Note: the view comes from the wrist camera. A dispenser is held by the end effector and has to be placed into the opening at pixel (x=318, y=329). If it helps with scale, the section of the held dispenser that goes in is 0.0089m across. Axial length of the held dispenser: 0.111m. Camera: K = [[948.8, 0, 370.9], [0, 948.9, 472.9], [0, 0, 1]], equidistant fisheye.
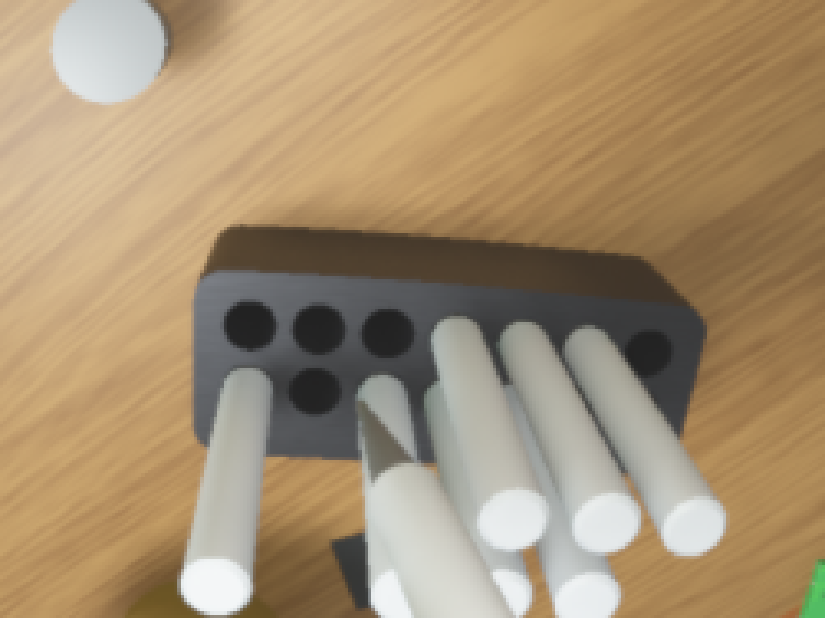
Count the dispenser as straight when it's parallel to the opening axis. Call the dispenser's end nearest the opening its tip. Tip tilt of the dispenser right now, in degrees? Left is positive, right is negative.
+8°

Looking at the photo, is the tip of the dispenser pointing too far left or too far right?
It's pointing too far left.

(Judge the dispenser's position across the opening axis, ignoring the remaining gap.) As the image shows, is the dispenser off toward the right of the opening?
Yes

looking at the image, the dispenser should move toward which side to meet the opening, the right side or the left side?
the left side

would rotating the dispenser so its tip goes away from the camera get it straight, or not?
no

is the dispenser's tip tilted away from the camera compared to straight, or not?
yes

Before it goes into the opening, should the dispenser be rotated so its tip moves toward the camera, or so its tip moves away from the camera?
It should be rotated so its tip moves toward the camera.
